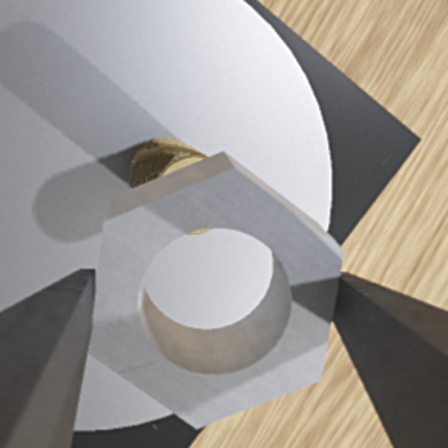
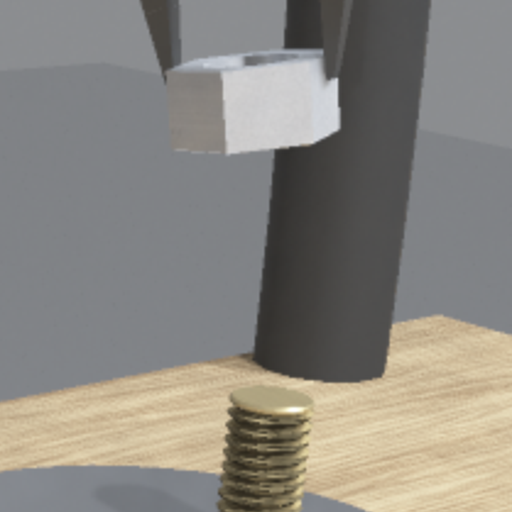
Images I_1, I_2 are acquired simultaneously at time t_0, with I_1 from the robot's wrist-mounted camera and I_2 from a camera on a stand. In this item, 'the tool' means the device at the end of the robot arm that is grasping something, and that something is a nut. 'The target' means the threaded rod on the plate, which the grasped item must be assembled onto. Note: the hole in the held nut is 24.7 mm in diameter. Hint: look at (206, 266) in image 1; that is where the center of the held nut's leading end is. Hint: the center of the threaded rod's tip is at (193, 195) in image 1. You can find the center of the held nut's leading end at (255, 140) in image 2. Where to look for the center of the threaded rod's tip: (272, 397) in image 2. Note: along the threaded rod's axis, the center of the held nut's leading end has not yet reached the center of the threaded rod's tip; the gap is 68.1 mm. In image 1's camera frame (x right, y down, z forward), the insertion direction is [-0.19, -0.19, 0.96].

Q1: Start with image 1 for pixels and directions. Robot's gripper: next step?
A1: Tilt the nut's tail end 10 degrees right, pivoting on its leading end. Move the nut 1.27 cm right. Then slide it straight on.
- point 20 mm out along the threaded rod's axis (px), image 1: (211, 210)
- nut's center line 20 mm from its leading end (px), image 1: (214, 302)
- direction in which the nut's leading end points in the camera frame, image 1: [-0.01, -0.20, 0.98]
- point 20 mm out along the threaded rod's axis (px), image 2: (281, 325)
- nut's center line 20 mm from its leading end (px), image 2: (251, 62)
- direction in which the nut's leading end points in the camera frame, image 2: [0.11, 0.93, 0.35]
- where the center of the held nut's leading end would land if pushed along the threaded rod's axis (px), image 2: (226, 390)
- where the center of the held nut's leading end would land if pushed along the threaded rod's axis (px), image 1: (149, 198)

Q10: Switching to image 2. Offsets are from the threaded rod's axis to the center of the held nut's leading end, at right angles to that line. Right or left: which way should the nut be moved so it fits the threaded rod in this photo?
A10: right
